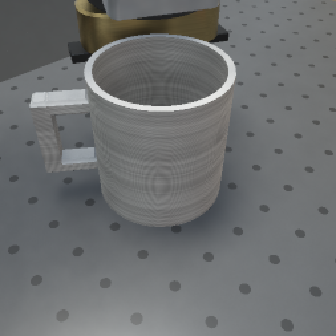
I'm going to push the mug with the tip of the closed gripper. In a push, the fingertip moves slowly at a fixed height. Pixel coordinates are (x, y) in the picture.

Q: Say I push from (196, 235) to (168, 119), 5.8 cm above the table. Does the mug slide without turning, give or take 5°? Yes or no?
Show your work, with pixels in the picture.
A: In the picture, it goes mostly up.
The center of mass is at (149, 138). Projected to the push's height, it's at (148, 102).
The push's line passes right of the center of mass.
Pushing up, right of the center of mass, turns it counterclockwise.
Answer: No
